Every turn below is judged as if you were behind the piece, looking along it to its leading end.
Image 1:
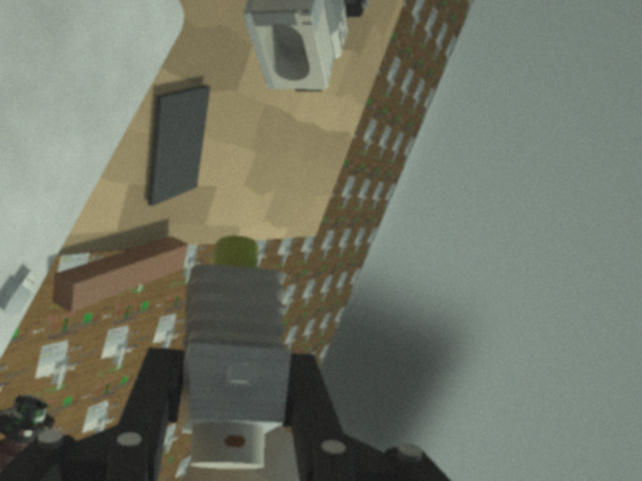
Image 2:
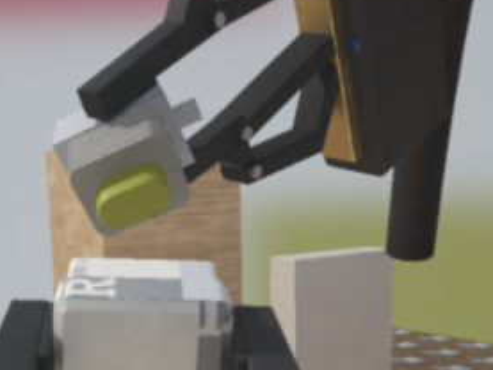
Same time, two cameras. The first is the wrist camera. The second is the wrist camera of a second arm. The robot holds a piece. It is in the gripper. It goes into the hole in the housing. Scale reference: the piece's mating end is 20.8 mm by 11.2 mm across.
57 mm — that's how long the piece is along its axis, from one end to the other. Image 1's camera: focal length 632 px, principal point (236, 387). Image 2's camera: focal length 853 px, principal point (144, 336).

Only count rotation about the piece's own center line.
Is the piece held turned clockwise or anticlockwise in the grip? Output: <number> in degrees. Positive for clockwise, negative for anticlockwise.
+6.4
